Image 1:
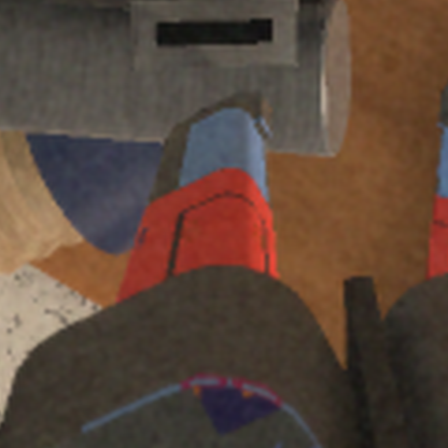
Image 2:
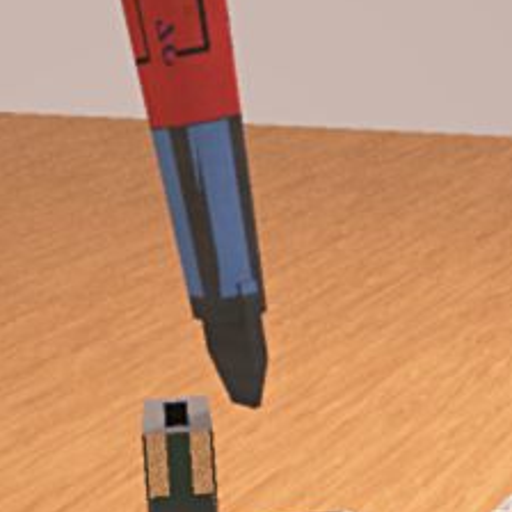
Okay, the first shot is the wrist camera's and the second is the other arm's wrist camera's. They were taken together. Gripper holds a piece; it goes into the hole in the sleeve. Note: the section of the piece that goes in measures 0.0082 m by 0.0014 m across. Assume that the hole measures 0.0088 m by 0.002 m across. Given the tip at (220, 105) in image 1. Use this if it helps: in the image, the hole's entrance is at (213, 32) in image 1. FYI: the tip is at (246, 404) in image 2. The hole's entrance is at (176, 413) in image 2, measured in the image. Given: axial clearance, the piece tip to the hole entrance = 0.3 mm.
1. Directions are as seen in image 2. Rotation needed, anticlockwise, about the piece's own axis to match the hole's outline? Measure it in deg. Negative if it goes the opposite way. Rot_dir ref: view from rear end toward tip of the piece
-25
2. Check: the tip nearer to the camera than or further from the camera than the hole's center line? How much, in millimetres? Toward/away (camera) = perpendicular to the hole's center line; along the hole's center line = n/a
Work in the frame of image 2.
further, 0.4 mm
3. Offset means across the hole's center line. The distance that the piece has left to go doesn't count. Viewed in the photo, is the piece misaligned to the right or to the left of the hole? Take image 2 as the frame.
Right
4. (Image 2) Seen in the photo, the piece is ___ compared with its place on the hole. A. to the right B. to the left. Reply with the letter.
A
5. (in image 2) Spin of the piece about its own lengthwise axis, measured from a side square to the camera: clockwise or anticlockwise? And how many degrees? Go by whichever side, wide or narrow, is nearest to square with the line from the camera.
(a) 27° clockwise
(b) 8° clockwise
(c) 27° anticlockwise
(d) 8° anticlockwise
c
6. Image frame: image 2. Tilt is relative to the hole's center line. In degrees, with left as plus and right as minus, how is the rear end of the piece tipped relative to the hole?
+6°
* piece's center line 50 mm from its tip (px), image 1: (187, 396)
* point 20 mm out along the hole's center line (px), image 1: (204, 150)
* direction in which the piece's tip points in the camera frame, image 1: [0.05, -0.21, 0.98]
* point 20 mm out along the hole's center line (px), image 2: (158, 173)
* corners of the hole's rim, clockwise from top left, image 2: (163, 402), (186, 400), (189, 425), (164, 427)
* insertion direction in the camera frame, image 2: [0.07, 0.99, 0.15]
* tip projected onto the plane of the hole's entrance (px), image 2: (246, 408)
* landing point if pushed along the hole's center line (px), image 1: (220, 103)
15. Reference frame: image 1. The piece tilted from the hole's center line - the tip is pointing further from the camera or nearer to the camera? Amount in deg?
further, 6°
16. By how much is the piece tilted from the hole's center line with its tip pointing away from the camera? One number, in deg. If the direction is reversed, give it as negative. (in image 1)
6
